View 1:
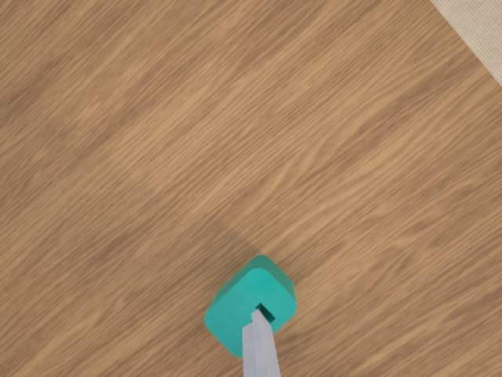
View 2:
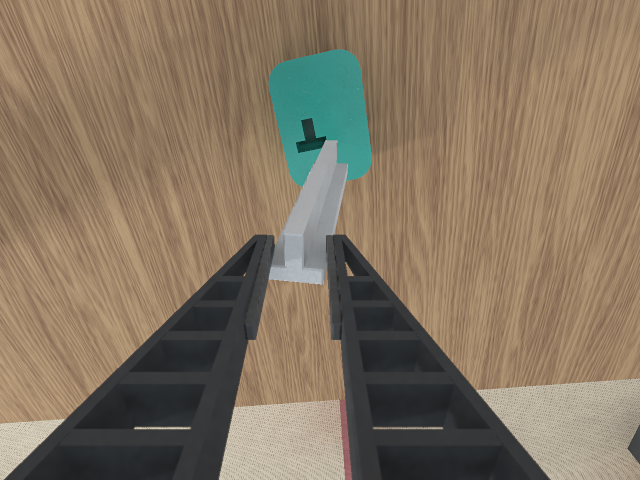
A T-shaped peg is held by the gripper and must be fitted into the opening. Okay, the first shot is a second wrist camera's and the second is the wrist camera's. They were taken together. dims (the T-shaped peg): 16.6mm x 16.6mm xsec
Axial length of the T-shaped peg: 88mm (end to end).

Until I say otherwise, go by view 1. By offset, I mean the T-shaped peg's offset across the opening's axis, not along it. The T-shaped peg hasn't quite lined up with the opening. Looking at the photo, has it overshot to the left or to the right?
It has overshot to the left.
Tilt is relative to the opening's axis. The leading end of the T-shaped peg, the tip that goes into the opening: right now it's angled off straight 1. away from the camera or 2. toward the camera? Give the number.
2
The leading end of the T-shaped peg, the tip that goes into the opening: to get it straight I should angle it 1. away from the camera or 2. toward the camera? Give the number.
1
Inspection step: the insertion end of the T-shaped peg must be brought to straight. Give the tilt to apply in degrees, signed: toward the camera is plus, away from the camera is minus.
-4.2°
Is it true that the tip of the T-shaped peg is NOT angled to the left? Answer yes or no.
no
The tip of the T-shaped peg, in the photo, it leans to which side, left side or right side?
left
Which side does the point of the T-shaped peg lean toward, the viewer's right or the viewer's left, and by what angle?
The viewer's left, 9.2°
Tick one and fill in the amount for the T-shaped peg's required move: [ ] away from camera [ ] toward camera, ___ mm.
Away from camera, 11.3 mm
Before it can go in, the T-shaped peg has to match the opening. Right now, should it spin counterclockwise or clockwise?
counterclockwise
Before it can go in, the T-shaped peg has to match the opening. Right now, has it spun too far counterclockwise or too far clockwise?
clockwise
